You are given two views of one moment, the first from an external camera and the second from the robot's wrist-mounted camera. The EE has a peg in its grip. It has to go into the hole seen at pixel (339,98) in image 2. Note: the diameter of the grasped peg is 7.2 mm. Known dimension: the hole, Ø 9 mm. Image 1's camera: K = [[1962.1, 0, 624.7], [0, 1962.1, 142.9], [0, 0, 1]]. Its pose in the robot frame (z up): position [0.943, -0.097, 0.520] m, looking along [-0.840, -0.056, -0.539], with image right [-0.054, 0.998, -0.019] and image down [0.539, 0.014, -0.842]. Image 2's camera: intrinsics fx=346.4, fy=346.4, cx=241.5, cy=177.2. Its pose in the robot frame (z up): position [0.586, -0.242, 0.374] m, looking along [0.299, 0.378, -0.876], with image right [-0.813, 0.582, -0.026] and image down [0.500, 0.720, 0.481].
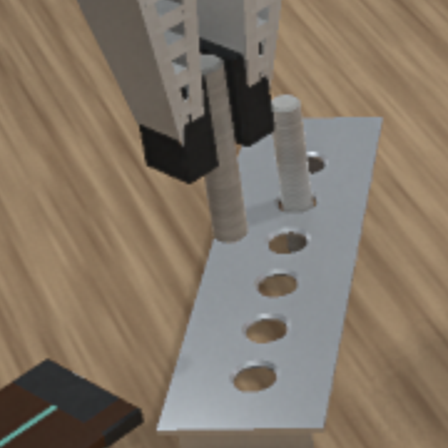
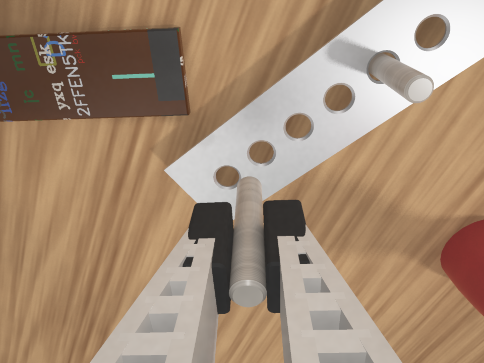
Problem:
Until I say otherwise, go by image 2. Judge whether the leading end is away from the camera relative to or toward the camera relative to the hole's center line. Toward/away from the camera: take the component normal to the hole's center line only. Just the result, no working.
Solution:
Away
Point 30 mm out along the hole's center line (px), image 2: (364, 131)
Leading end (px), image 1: (231, 235)
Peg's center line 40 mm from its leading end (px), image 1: (205, 68)
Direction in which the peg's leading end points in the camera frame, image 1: [0.02, 0.84, 0.54]
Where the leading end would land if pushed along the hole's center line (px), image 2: (249, 149)
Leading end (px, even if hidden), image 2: (249, 185)
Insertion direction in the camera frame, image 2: [0.03, -0.48, 0.88]
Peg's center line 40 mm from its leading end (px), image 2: (247, 290)

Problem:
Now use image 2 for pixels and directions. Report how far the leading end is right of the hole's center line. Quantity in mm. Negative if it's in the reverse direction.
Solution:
-34.0
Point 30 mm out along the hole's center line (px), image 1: (272, 129)
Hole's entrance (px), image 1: (287, 240)
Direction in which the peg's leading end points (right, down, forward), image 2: [0.03, -0.48, 0.88]
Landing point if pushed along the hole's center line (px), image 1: (246, 334)

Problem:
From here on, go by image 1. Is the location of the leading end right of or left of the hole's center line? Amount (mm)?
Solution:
Left, 11.8 mm

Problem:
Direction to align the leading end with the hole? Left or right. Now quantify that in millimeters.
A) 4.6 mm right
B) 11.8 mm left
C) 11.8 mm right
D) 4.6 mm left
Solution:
C
